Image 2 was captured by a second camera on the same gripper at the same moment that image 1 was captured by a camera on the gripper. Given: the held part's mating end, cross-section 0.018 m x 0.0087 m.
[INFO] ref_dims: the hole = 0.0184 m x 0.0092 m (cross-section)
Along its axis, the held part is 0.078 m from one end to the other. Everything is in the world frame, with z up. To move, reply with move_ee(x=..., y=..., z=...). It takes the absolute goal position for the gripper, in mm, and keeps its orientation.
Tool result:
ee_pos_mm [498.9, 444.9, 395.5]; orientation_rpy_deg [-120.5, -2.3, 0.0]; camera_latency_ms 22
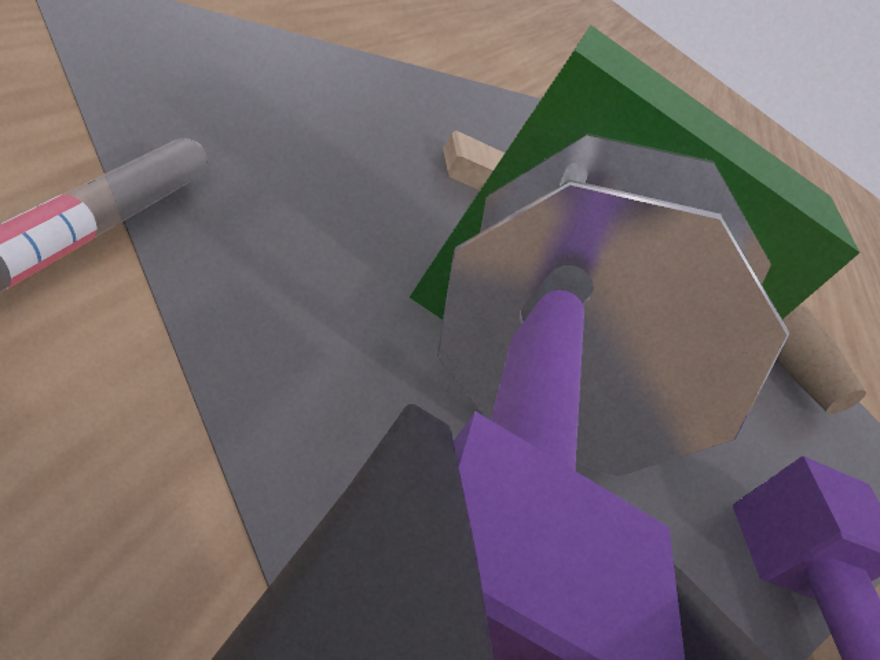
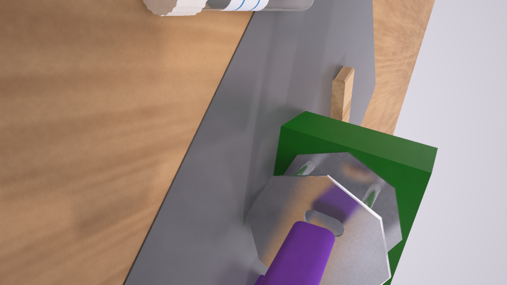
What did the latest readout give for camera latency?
22 ms
